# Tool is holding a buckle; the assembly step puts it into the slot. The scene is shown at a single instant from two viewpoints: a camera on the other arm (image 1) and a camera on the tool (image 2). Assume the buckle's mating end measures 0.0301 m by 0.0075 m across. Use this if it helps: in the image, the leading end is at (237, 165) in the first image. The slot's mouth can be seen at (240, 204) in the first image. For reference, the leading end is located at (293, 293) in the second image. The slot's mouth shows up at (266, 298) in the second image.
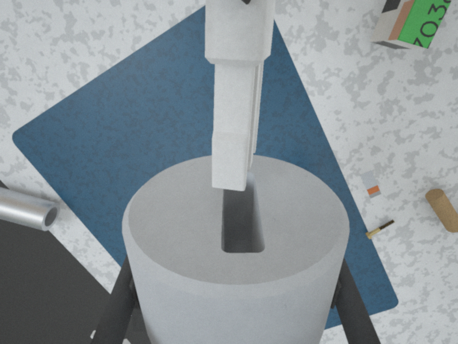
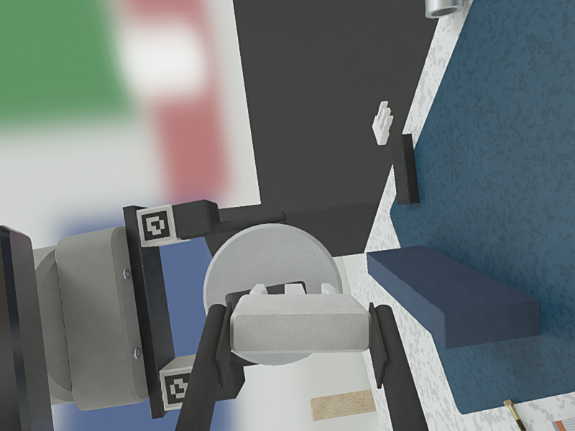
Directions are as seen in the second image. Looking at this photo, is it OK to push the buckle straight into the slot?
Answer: Not yet. Swing the buckle's back end 5 degrees left and 2 degrees up in the image, pivoting on its leading end. Turn it 10 degrees counterclockwise, as seen from its back end. Shift the buckle 10.6 mm left and 2.6 mm down in the image. Then slide it straight in.
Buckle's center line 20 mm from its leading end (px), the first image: (242, 88)
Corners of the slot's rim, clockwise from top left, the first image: (223, 172), (254, 172), (266, 252), (220, 253)
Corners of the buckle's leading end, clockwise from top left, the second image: (256, 283), (329, 283), (329, 303), (256, 304)
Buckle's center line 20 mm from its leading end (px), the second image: (296, 306)
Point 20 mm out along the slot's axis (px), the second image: (258, 309)
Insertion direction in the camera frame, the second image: [0.05, 0.07, 1.00]
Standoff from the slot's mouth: 4.8 mm
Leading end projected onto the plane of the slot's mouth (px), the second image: (293, 291)
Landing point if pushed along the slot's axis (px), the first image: (236, 181)
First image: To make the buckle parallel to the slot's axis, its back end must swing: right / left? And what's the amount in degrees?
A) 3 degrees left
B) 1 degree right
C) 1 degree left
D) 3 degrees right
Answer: A
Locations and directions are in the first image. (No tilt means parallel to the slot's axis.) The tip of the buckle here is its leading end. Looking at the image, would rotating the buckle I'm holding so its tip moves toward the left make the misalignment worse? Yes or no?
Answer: Yes
